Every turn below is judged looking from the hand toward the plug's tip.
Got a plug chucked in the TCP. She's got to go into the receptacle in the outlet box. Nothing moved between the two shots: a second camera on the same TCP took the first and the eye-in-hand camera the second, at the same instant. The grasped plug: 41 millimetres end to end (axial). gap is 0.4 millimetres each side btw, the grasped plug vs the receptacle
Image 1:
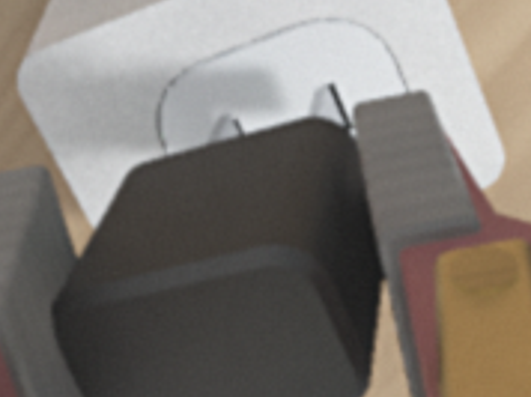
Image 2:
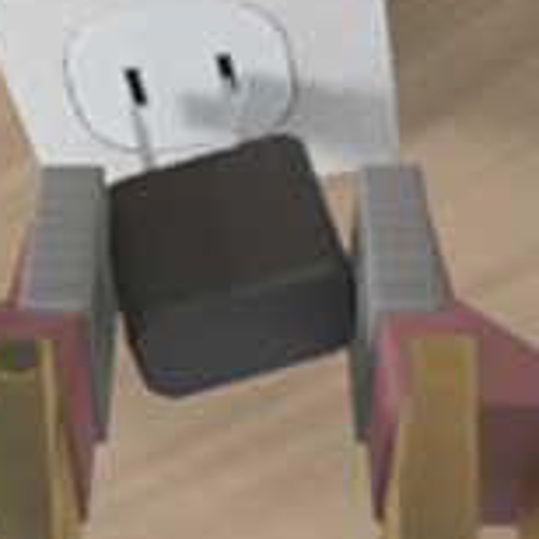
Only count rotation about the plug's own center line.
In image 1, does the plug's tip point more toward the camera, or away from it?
away
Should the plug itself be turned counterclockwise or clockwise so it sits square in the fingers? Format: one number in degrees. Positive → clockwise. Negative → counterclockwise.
11
